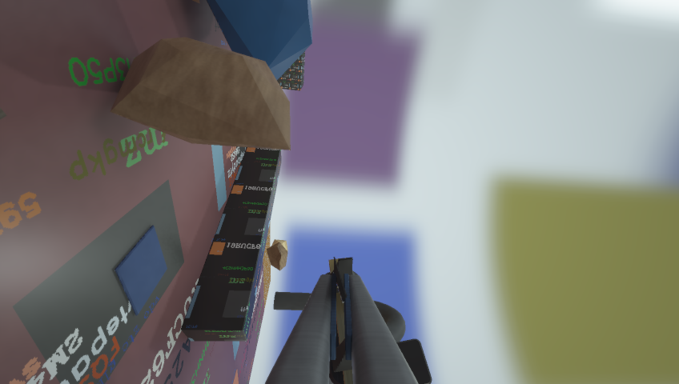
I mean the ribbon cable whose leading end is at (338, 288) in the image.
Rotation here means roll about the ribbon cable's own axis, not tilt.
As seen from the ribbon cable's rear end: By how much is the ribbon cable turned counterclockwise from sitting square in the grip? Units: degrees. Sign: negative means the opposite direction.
19

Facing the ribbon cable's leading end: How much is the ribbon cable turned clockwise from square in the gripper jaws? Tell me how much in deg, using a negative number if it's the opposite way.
19

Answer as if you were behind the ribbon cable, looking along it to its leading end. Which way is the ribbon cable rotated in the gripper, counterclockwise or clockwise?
counterclockwise

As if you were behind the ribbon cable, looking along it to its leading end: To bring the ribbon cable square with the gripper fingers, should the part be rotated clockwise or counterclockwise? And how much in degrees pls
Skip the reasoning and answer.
clockwise, 19 degrees
